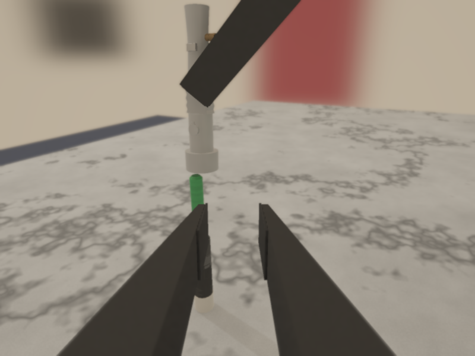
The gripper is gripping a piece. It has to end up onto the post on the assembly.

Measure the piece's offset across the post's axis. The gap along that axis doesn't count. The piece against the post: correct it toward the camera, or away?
toward the camera
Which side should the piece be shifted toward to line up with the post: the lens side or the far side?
the lens side
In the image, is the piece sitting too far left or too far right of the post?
Right
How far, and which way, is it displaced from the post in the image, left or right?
3.6 mm right
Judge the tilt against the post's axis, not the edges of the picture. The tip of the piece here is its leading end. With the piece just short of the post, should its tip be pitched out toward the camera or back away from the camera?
Back away from the camera
